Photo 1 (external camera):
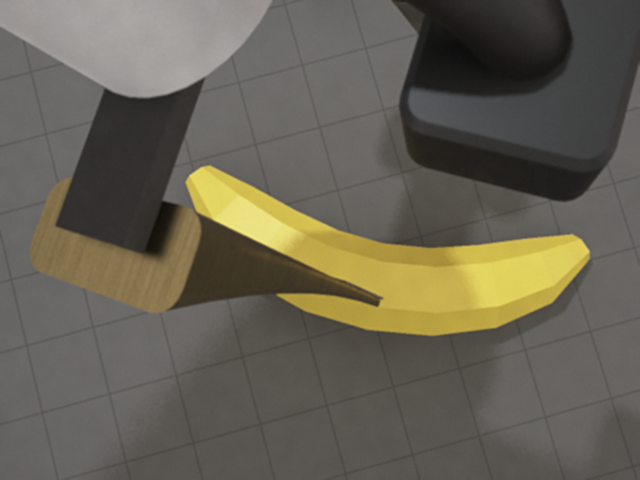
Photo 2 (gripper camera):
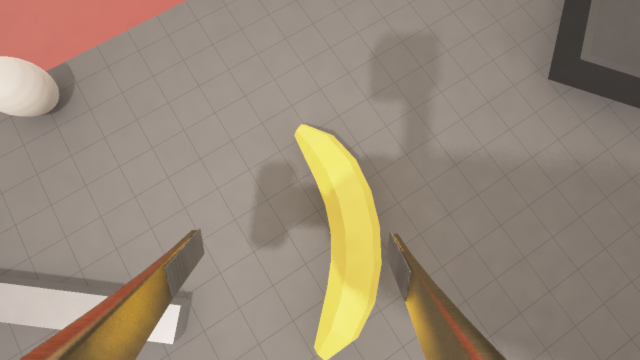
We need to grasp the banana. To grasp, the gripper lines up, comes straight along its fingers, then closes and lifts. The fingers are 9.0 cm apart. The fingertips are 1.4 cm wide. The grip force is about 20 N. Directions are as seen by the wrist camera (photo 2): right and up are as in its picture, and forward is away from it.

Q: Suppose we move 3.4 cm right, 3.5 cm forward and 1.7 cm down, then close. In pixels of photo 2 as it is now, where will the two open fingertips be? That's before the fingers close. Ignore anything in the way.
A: (284, 254) and (426, 256)

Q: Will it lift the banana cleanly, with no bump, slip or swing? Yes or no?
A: No

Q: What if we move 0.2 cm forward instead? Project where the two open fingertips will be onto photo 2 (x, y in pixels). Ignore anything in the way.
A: (204, 240) and (387, 243)

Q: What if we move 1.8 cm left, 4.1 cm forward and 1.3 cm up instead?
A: (206, 205) and (343, 207)

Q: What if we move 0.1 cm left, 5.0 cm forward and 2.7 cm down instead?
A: (236, 261) and (366, 263)
